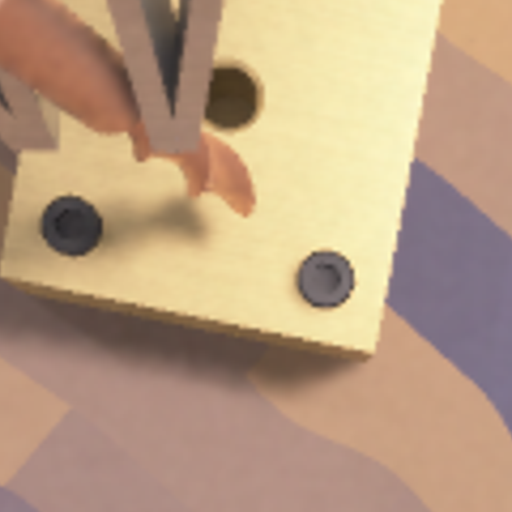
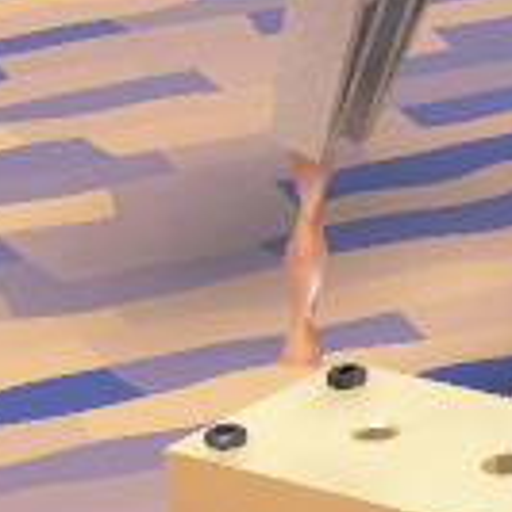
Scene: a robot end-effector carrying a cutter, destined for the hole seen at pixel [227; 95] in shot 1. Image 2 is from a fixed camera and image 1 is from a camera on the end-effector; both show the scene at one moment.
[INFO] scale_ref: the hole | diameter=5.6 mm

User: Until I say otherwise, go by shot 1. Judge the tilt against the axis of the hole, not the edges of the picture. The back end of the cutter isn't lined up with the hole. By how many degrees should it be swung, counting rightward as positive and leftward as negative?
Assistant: +13°
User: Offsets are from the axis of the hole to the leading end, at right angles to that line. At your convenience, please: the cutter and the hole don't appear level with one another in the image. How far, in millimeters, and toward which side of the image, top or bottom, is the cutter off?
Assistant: Toward the bottom, 9.5 mm
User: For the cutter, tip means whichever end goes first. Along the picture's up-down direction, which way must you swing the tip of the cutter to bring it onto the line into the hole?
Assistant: Upward
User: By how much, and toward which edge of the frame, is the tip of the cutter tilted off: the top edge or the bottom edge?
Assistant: 3° toward the bottom edge
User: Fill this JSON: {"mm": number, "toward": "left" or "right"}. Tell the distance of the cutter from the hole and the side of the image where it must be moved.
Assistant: {"mm": 0.7, "toward": "left"}
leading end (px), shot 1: (233, 190)
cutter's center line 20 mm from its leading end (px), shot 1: (162, 135)
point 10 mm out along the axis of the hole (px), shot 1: (223, 70)
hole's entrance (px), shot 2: (375, 431)
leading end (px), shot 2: (299, 366)
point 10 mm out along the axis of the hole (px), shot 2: (367, 356)
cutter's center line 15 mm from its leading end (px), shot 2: (307, 246)
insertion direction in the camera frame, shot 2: [0.05, 0.91, 0.42]
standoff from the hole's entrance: 7.9 mm
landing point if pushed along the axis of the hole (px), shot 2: (306, 424)
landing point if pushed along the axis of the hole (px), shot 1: (236, 203)
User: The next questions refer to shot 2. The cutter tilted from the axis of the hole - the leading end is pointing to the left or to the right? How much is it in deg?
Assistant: 9 degrees left
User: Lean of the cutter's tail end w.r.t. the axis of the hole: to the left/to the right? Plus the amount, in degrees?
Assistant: 9 degrees right
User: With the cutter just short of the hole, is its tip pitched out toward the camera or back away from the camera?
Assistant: Out toward the camera
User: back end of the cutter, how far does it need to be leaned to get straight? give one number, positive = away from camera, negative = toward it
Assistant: -10°
